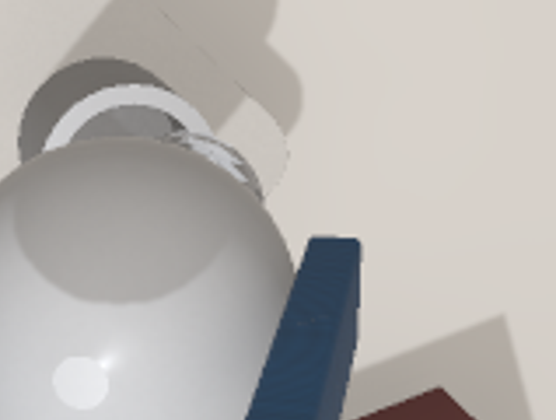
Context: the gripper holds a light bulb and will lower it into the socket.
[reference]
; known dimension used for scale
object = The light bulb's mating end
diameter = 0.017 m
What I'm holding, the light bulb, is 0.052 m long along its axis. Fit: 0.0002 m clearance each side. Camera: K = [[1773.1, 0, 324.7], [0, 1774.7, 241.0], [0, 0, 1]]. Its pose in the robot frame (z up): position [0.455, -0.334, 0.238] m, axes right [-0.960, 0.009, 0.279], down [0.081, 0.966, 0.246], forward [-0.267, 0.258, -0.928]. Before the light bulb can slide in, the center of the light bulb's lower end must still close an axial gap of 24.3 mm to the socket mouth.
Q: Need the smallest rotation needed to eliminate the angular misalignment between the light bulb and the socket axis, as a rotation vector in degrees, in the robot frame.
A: [2, -22, 0]

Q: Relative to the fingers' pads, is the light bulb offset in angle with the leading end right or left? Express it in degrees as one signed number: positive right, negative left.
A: 0

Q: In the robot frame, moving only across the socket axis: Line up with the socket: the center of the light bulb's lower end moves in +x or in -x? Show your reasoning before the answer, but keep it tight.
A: Move right ≈ -2.0 mm, along [-1.00, 0.01, 0.00]
Move down in the image ≈ 1.9 mm, along [0.01, 1.00, 0.00]
x: -2.0 × -1.0 + 1.9 × 0.01 = 2.0 mm
=> +x

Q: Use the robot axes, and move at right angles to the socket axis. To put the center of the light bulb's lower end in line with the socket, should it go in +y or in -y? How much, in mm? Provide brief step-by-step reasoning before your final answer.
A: Move right ≈ -2.0 mm, along [-1.00, 0.01, 0.00]
Move down in the image ≈ 1.9 mm, along [0.01, 1.00, 0.00]
y: -2.0 × 0.01 + 1.9 × 1.0 = 1.9 mm
=> +y, 1.9 mm

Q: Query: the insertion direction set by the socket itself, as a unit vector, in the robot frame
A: [0.00, 0.00, -1.00]

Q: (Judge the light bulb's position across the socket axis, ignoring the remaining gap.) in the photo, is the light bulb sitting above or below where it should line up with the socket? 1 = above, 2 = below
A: 1

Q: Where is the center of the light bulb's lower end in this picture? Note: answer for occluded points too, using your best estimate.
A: [190, 205]

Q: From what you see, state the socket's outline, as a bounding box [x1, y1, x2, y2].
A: [59, 104, 202, 246]

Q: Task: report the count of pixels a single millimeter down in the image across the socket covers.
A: 8.1

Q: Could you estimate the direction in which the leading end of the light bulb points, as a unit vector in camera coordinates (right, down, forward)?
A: [0.09, -0.29, 0.95]

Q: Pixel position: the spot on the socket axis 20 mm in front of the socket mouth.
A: [164, 214]

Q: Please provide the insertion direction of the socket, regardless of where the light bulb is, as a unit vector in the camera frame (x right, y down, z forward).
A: [-0.28, -0.25, 0.93]

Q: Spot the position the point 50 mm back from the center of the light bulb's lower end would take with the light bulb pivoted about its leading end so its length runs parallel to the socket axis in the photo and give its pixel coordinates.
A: [317, 344]
